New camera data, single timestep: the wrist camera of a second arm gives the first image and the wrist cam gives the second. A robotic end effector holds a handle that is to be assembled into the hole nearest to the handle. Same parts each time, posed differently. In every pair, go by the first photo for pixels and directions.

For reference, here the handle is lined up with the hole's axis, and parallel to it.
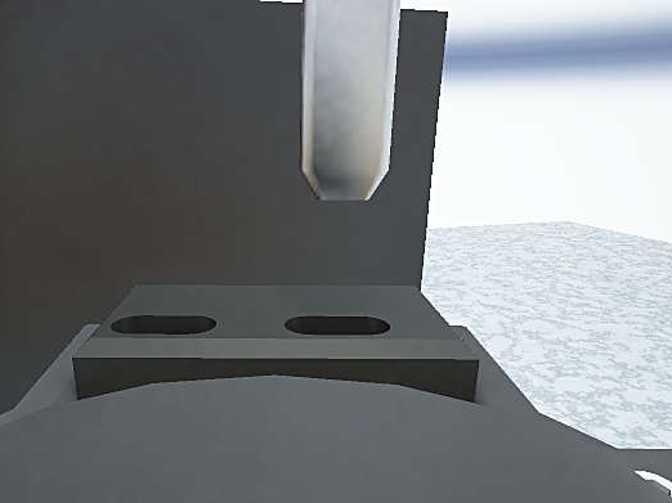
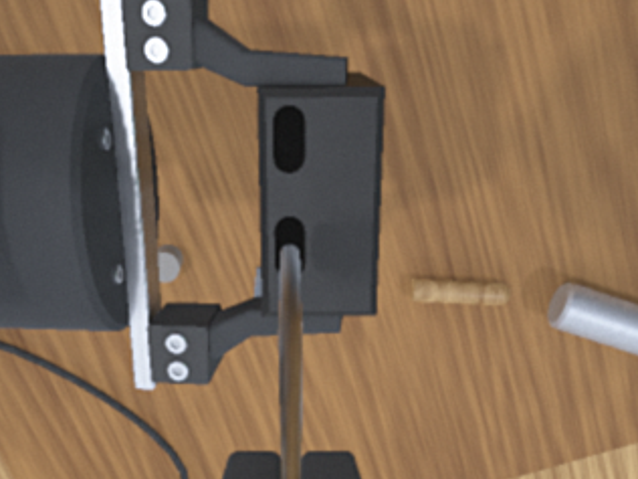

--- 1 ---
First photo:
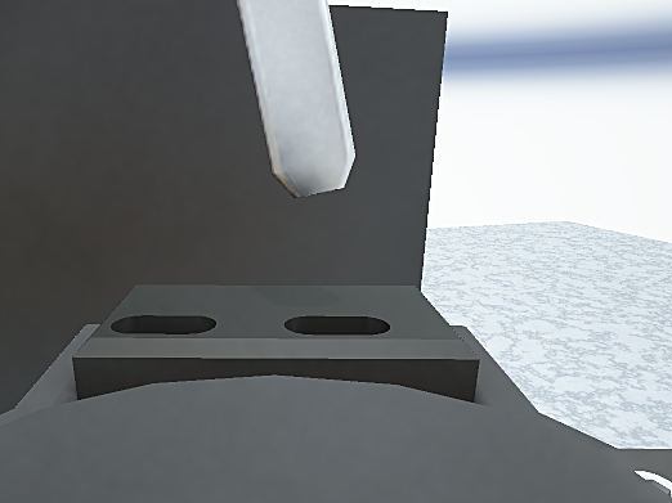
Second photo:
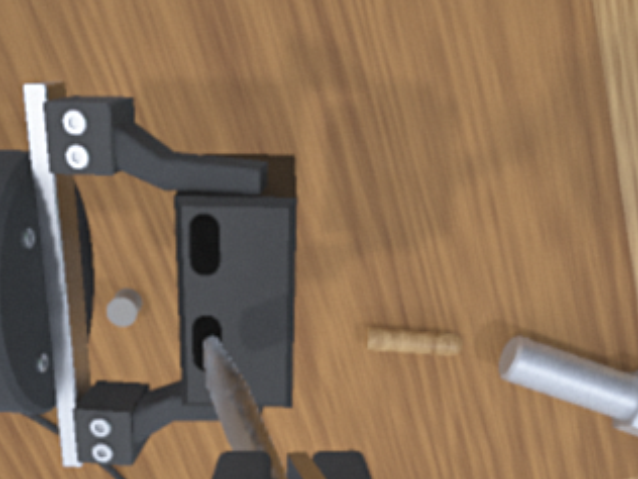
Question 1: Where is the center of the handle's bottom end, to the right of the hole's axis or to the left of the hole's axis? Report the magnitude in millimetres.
left, 3.3 mm

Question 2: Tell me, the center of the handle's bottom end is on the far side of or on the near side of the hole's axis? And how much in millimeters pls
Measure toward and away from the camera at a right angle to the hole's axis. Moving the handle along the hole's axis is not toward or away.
far side, 2.6 mm
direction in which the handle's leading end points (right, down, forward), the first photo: [0.21, 0.96, 0.16]
